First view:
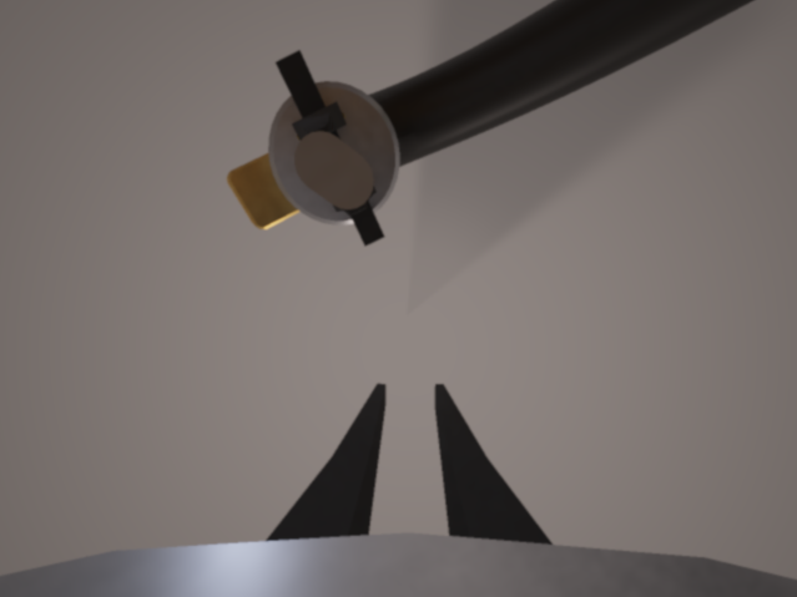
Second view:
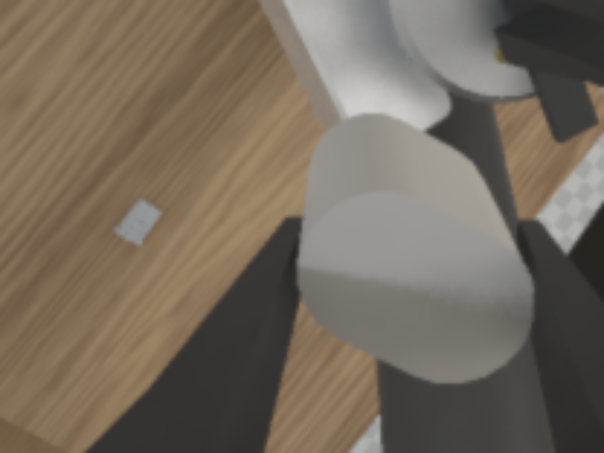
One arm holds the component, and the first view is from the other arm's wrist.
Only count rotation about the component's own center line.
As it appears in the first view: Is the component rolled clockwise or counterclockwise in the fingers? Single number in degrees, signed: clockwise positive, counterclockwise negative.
-30
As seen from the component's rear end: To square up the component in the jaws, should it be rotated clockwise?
no
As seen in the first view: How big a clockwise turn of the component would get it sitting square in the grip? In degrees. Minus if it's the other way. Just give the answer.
+30
